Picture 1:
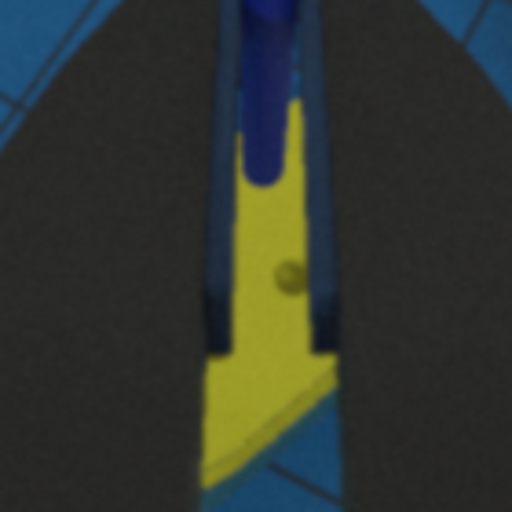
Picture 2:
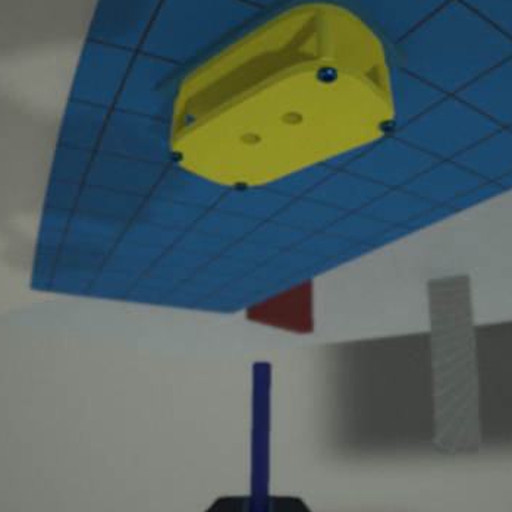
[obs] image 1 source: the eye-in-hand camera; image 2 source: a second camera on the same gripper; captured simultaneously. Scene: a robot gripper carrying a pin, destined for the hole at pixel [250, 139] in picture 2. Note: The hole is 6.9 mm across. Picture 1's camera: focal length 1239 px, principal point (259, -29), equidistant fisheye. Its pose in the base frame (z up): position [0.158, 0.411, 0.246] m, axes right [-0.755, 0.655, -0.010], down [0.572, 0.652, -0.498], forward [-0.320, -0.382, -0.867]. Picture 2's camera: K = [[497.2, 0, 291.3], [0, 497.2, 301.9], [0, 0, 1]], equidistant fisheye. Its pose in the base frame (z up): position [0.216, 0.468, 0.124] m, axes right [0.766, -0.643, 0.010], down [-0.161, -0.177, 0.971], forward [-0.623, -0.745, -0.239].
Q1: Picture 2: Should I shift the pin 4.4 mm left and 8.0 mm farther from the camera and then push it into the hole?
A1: Yes. It's already straight, so go ahead.
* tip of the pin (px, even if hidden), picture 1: (262, 169)
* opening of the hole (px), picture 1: (293, 277)
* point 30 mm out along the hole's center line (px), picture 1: (296, 225)
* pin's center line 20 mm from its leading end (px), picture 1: (265, 101)
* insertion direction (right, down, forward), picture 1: [0.01, 0.50, 0.87]
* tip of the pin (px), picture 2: (262, 362)
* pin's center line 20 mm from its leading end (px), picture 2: (260, 436)
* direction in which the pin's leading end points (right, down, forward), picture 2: [0.01, -0.97, 0.24]
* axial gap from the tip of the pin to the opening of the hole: 74.7 mm
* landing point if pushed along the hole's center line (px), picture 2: (264, 126)
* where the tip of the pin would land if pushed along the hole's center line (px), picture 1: (265, 319)
